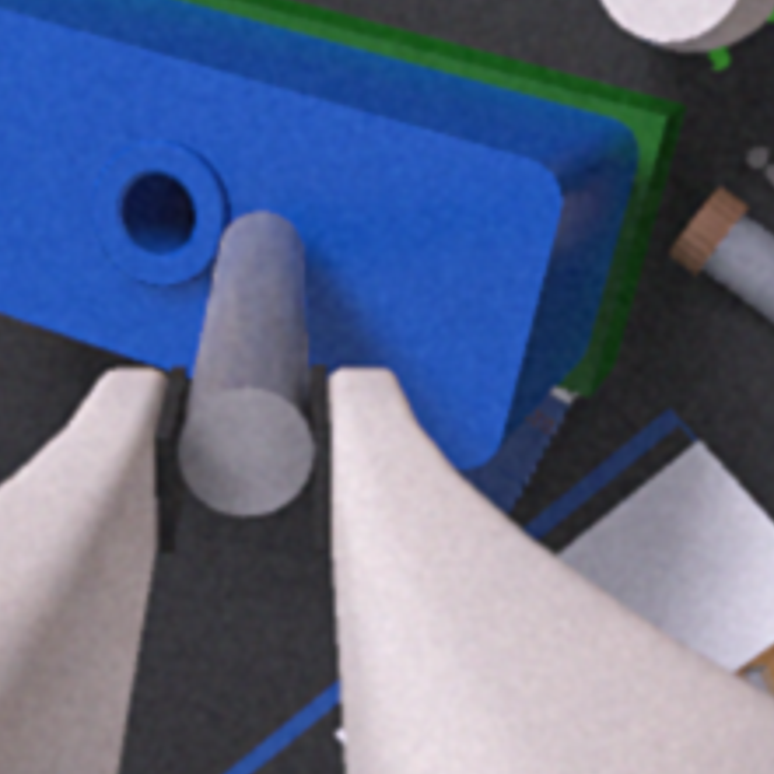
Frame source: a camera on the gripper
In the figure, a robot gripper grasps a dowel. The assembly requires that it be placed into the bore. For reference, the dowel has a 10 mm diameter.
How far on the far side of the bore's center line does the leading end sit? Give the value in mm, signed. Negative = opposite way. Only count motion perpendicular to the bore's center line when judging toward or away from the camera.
-13.4
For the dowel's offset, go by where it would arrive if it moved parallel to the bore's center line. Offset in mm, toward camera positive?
13.4 mm
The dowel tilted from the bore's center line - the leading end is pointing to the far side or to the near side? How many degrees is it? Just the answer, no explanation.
Far side, 20°
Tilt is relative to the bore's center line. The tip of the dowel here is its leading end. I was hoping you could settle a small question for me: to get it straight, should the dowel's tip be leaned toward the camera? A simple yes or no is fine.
Yes
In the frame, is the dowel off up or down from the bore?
down
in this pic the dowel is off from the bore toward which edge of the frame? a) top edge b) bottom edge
b
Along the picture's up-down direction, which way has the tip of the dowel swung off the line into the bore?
Upward
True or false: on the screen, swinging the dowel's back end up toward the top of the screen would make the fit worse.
False
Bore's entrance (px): x=156, y=215
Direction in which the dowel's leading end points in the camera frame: [-0.03, -0.20, 0.98]
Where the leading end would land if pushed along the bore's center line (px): x=273, y=248
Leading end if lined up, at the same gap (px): x=142, y=219
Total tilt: 22°
